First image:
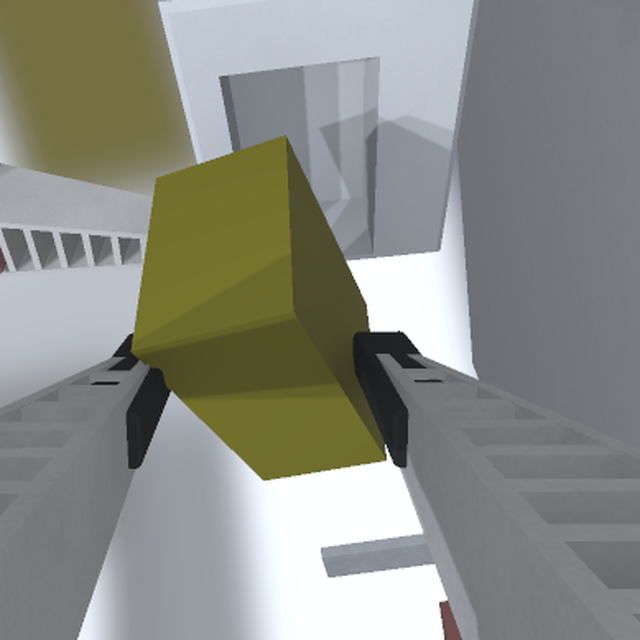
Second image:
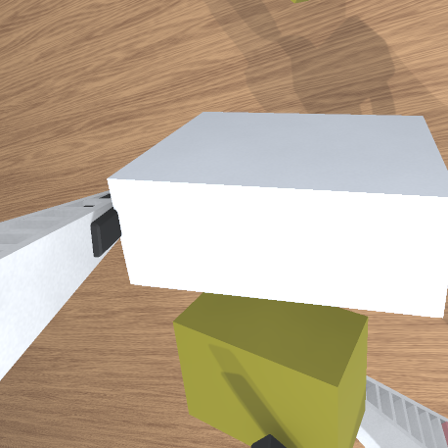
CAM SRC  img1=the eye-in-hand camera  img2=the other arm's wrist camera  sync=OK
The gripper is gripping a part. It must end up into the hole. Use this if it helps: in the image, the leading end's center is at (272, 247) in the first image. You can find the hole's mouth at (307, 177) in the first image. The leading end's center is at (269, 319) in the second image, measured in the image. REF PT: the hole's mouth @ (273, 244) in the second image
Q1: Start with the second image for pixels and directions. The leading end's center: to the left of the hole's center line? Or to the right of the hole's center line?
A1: left
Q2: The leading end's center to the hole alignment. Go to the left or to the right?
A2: right
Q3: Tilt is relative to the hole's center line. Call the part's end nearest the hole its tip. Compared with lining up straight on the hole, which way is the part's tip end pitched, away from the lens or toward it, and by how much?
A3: Away from the lens, 2°
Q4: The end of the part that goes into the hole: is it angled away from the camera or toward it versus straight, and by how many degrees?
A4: Away from the camera, 2°
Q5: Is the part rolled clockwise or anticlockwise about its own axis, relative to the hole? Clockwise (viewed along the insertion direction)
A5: anticlockwise
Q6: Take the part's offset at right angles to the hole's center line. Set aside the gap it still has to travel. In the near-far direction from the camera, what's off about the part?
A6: It's too near the camera.
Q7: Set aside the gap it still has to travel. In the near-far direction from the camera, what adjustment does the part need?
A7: Move it farther from the camera.
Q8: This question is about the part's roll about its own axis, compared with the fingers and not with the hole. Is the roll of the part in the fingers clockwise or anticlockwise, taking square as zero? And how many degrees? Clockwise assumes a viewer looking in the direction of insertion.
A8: 22 degrees anticlockwise
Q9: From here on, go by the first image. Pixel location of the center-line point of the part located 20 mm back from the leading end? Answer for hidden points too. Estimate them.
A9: (273, 316)
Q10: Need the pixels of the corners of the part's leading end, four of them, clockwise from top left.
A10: (155, 178), (285, 134), (366, 303), (262, 328)
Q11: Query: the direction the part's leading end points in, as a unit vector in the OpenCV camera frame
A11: [0.00, -0.78, 0.63]
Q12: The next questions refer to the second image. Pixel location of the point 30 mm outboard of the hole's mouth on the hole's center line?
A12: (277, 314)
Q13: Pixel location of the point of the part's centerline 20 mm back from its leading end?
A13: (273, 364)
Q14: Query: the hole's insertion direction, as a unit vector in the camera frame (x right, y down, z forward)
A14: [-0.03, -0.93, -0.37]
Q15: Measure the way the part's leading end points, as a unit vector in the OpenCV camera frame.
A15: [-0.04, -0.94, -0.33]
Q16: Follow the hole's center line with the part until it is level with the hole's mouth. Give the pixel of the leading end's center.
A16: (266, 263)
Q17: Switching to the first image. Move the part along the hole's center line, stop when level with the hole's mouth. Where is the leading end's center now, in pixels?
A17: (268, 182)
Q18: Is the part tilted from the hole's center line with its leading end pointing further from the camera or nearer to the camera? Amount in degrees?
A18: 1 degree further
